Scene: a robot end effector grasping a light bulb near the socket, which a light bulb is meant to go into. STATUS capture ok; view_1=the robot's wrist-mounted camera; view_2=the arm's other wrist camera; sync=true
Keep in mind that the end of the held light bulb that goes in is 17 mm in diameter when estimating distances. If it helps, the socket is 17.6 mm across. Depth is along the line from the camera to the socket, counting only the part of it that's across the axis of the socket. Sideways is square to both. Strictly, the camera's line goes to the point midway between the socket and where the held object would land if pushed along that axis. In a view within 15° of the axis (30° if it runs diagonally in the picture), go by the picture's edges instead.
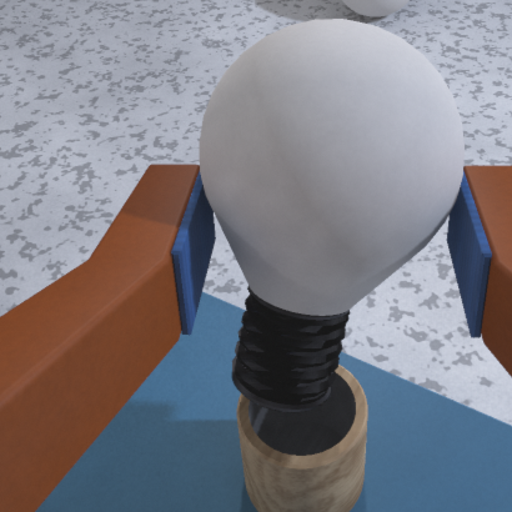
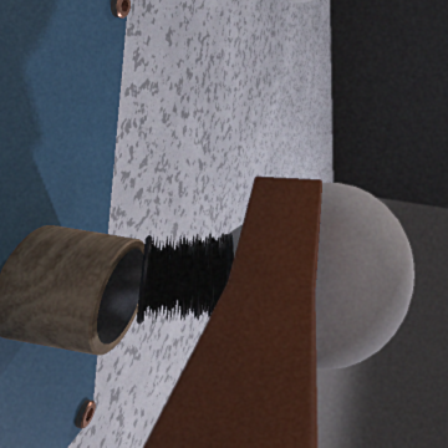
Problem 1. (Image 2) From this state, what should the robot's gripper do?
Tilt the light bulb's back end 12° down in the image and 22° towards the camera, pivoting on its leading end. Shift the light bulb 3 mm down in the image and 2 mm away from the camera. Then push it straight in.
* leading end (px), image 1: (280, 383)
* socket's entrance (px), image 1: (302, 406)
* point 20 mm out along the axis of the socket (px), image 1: (299, 323)
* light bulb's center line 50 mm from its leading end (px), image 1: (346, 82)
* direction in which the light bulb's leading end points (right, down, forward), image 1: [-0.20, 0.95, 0.26]
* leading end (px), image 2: (141, 278)
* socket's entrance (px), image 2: (123, 294)
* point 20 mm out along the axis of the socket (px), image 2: (219, 311)
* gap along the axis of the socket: 3 mm
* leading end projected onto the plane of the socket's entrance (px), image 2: (125, 275)
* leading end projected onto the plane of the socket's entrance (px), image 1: (281, 396)

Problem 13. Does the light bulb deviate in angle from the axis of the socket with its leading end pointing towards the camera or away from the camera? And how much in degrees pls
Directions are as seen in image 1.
towards, 21°

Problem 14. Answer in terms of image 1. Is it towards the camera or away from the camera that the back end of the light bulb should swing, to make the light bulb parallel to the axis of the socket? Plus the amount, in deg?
towards, 21°
